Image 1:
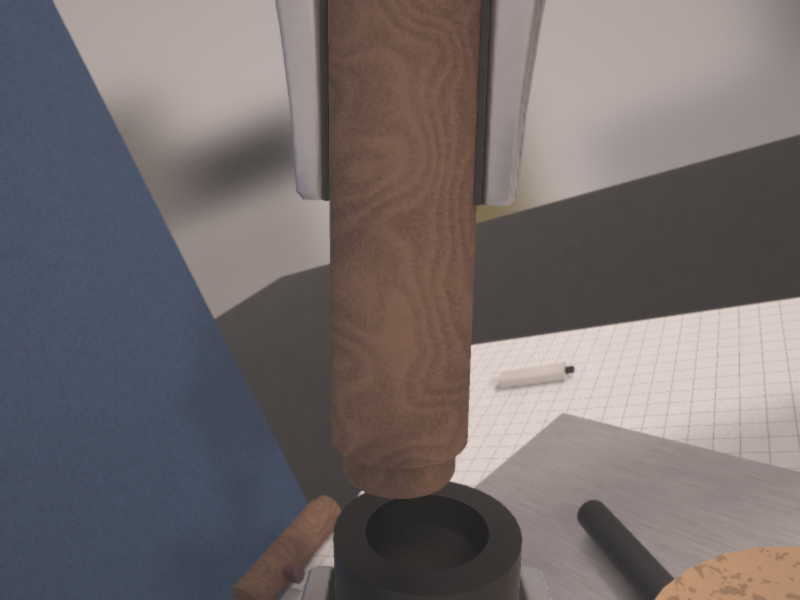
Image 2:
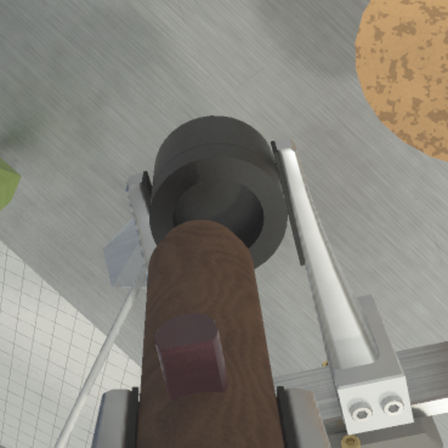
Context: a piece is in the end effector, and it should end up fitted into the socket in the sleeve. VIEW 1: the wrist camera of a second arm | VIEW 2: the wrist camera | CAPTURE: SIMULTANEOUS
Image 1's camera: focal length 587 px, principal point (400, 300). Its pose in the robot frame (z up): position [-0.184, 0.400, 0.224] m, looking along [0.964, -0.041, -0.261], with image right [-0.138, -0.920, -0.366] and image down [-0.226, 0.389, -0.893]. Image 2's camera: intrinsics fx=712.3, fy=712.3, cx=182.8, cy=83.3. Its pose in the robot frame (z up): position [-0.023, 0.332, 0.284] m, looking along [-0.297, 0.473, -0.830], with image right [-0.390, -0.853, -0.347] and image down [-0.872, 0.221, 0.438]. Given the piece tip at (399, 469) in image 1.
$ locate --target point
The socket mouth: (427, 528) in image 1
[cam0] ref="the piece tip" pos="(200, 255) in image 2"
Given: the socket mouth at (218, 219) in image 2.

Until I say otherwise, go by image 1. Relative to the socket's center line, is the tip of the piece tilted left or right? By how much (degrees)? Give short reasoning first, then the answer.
Tip at (399, 469)
50 mm back along its center line: (403, 144)
If it were straight, that would be at (398, 144)
The difference has a component of 5.4 px right
At about 7.16 px/mm, that's 5.4 / 7.16 = 0.8 mm
Its back end leans asin(0.8 / 50) = 1° that way, so its tip points left
=> Left, 1°

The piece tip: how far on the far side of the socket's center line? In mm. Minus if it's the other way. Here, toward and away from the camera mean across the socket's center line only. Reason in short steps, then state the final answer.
Image 1: tip at (399, 469), socket at (427, 528)
Image 2: tip at (200, 255), socket at (218, 219)
Let g be the gap along the axis, d the offset away from image 1's camera, and s the offset to the right in image 1
s ≈ -4.6 mm
In image 1 it looks 8.7 mm out along the axis: 0.82 g + 0.57 d + 0.02 s = 8.7
In image 2 it looks 7.1 mm out along the axis: 0.5 g - 0.85 d - 0.13 s = 7.1
Solving: g = 11.4 mm, d = -1.0 mm
=> -1.0

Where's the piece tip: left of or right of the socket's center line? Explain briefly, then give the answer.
Tip at (399, 469), socket at (427, 528)
Gap along the axis ≈ 11.3 mm
Pushed straight in, it lands at (399, 531)
Its miss has a component of 27.8 px left
Scale that way ≈ 6.09 px/mm
Offset = 27.8 / 6.09 = 4.6 mm
=> Left

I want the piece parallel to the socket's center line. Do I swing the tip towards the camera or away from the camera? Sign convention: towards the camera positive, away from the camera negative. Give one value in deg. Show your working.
If it were straight, the piece would be seen about 60° from end-on
It's seen about 61° from end-on
Its back end leans 61 - 60 = 1° away from the camera, so its tip points towards the camera
=> -1

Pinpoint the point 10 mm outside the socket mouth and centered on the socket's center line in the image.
(427, 474)

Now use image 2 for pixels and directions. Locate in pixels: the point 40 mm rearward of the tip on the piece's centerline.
(207, 395)

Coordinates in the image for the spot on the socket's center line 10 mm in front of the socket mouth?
(220, 244)

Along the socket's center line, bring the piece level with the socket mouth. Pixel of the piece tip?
(199, 227)
